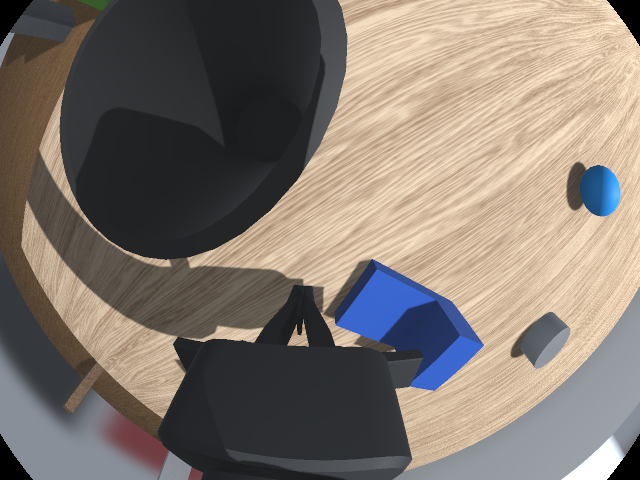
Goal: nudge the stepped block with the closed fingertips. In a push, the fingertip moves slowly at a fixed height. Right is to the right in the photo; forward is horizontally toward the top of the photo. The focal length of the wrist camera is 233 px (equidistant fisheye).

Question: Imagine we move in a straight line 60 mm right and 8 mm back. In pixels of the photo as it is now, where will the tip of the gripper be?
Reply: (396, 303)

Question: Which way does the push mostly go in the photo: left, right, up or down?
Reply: right

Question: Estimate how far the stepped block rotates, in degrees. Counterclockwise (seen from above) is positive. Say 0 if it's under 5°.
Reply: -10
